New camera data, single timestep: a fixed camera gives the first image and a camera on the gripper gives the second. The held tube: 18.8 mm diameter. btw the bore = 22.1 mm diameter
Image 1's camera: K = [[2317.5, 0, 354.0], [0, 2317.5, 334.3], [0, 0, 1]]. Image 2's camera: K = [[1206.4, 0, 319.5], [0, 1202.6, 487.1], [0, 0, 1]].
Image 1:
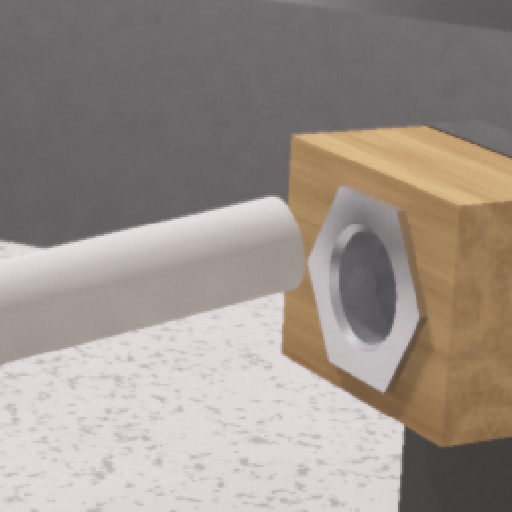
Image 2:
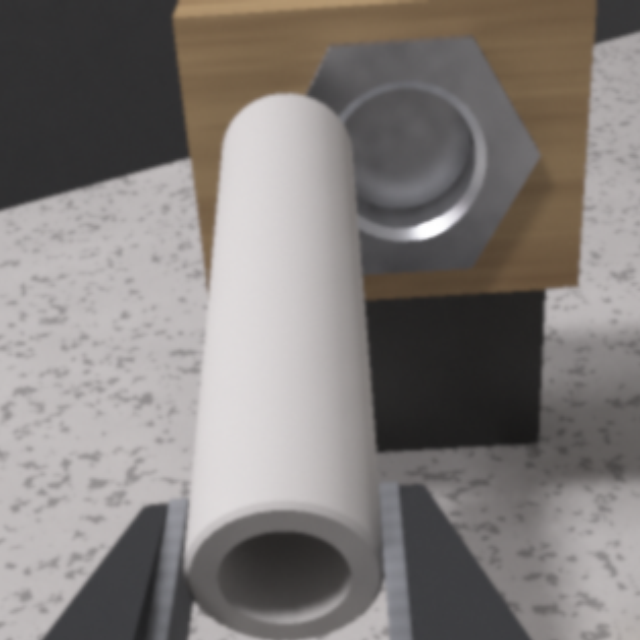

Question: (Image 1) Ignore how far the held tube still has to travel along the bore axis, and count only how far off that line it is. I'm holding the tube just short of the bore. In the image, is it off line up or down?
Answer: up
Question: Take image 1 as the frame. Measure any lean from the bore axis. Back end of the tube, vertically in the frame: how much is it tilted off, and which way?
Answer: 7.5°, down
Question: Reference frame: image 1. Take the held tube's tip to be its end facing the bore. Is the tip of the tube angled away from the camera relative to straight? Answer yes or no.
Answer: no
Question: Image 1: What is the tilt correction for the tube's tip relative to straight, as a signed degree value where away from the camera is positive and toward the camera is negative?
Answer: +2.2°
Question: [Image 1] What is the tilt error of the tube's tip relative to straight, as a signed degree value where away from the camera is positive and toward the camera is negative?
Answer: -2.2°
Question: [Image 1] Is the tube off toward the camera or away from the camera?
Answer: away from the camera
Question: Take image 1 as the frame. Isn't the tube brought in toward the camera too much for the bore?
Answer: No
